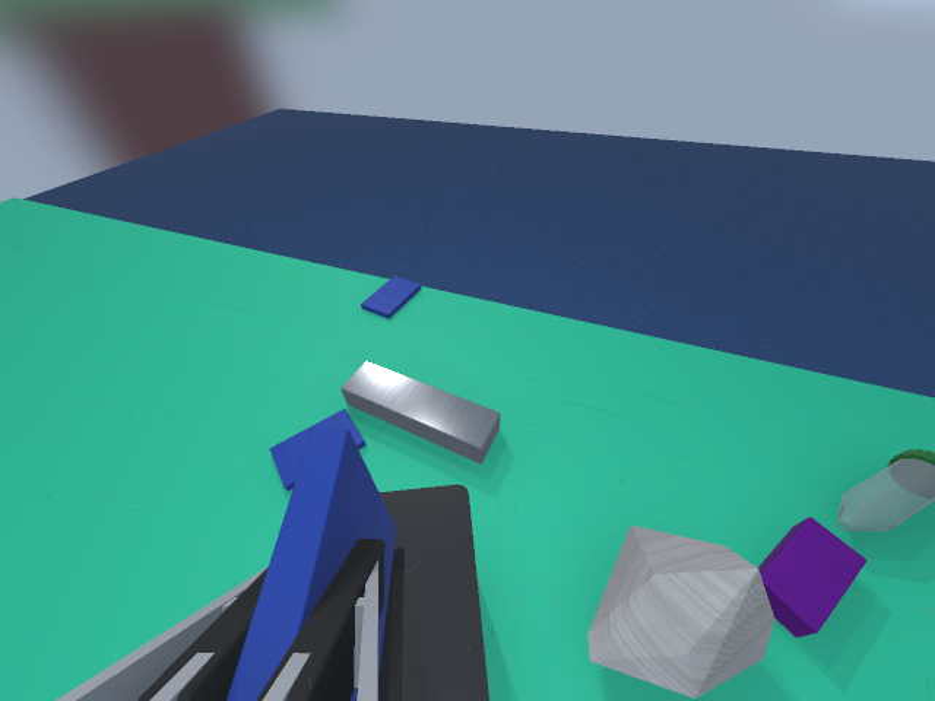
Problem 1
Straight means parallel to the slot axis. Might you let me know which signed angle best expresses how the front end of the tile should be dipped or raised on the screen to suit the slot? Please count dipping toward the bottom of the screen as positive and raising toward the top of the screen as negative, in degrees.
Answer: +3°
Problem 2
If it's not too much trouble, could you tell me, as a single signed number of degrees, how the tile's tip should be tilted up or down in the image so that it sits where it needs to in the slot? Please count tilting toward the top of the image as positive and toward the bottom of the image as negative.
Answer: -3°
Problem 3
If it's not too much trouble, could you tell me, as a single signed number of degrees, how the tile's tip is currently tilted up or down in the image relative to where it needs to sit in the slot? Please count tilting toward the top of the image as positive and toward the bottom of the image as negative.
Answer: +3°
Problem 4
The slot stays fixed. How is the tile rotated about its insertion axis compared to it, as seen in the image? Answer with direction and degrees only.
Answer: clockwise 6 degrees
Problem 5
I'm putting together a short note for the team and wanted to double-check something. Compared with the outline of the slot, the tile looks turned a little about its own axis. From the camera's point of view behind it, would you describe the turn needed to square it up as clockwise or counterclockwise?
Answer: Counterclockwise
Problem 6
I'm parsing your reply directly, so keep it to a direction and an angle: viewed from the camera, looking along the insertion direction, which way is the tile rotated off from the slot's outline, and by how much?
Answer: clockwise 6°
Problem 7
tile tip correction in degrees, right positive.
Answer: 2
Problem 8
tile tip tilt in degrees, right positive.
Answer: -2
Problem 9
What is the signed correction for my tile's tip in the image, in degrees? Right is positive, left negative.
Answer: 2°
